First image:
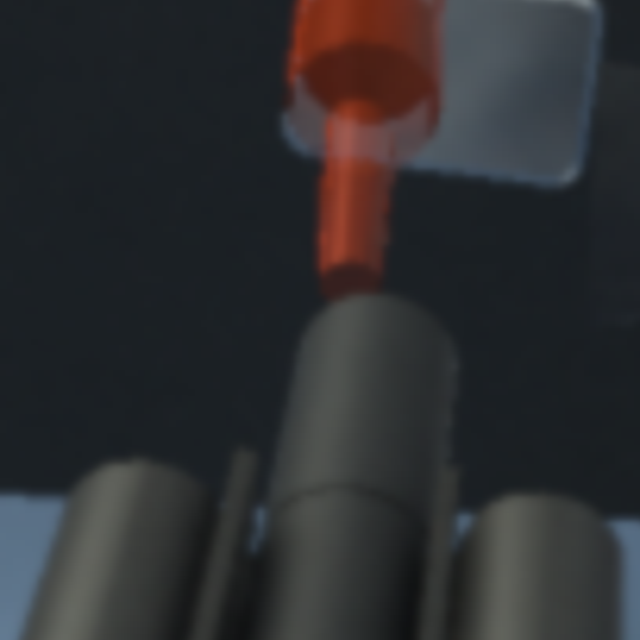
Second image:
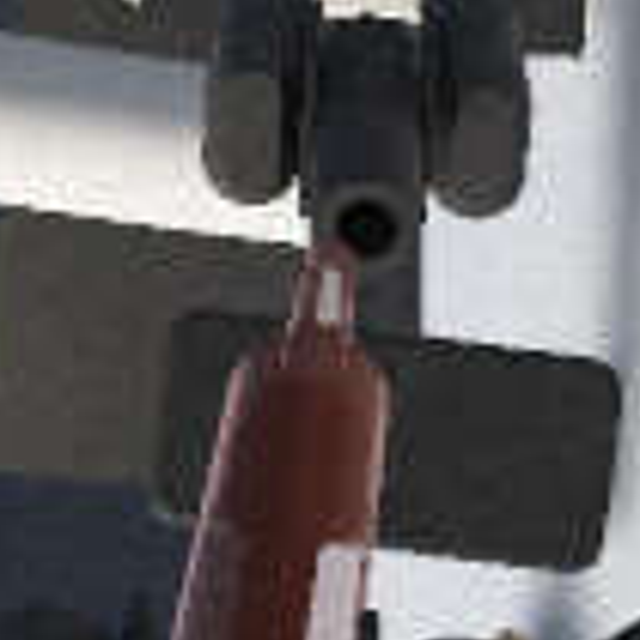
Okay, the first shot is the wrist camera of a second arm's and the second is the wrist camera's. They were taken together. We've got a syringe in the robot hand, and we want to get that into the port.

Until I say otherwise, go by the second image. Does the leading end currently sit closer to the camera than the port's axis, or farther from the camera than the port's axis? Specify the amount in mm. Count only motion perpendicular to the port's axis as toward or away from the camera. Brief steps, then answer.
Leading end at (331, 262), port at (366, 229)
Gap along the axis ≈ 9.8 mm
Pushed straight in, it lands at (333, 217)
Its miss has a component of 11.7 px closer to the camera
Scale that way ≈ 10.87 px/mm
Offset = 11.7 / 10.87 = 1.1 mm
=> Closer, 1.1 mm
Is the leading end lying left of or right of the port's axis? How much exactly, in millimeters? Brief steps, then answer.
Leading end at (331, 262), port at (366, 229)
Gap along the axis ≈ 9.8 mm
Pushed straight in, it lands at (333, 217)
Its miss has a component of 32.9 px left
Scale that way ≈ 11.83 px/mm
Offset = 32.9 / 11.83 = 2.8 mm
=> Left, 2.8 mm
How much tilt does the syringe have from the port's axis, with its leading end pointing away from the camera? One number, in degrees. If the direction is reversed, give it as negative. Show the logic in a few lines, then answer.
Leading end at (331, 262)
30 mm back along its center line: (298, 460)
If it were straight, that would be at (324, 430)
The difference has a component of 32.3 px farther from the camera
At about 12.88 px/mm, that's 32.3 / 12.88 = 2.5 mm
Its tail end leans asin(2.5 / 30) = 5° that way, so its leading end points closer to the camera
=> -5
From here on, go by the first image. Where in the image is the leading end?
(349, 285)
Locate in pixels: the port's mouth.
(378, 358)
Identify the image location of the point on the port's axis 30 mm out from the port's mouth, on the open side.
(415, 132)
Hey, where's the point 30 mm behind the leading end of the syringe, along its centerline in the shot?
(368, 51)
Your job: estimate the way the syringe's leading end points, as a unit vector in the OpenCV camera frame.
[0.00, 0.48, -0.88]
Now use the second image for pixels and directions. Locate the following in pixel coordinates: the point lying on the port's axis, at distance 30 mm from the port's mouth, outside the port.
(365, 382)
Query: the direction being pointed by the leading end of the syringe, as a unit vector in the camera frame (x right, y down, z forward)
[0.03, -0.41, 0.91]
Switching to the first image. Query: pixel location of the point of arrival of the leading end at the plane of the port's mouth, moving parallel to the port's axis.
(333, 368)
